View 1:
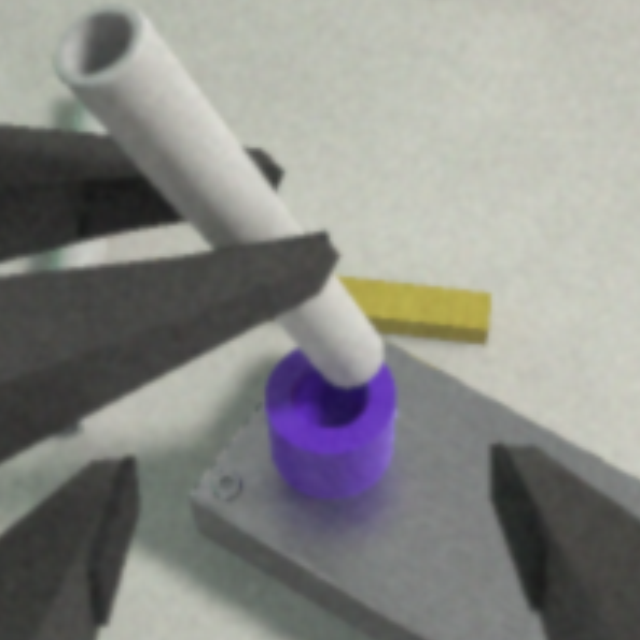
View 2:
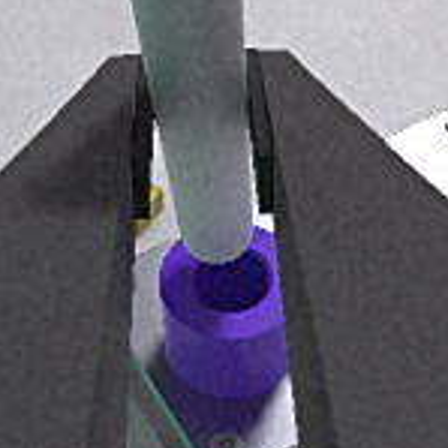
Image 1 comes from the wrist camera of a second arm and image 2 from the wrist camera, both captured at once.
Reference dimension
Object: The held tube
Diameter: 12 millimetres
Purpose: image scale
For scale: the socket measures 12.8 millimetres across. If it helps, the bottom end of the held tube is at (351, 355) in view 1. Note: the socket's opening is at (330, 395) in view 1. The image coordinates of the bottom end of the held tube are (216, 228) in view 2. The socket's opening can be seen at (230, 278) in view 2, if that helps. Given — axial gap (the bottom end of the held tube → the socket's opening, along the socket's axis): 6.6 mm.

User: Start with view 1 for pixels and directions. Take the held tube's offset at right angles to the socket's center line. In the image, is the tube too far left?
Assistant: No
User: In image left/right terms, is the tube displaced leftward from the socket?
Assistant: No
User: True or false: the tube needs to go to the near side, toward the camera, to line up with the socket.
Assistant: True
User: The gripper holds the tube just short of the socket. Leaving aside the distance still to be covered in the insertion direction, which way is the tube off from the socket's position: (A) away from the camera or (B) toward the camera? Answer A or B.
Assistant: A
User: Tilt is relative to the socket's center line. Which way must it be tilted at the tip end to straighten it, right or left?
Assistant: left
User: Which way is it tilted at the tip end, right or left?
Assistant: right
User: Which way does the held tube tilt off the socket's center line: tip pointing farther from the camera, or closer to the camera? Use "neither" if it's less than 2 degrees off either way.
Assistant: Farther
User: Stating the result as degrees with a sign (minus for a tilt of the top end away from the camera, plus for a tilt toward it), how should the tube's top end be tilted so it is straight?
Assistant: -8°
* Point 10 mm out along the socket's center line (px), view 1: (329, 367)
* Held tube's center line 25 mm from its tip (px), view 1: (305, 298)
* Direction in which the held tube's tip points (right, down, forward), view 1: [0.33, 0.34, 0.88]
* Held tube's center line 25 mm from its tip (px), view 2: (209, 173)
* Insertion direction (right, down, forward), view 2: [0.04, 0.74, 0.67]
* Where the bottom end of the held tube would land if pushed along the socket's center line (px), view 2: (217, 252)
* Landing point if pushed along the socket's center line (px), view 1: (351, 374)
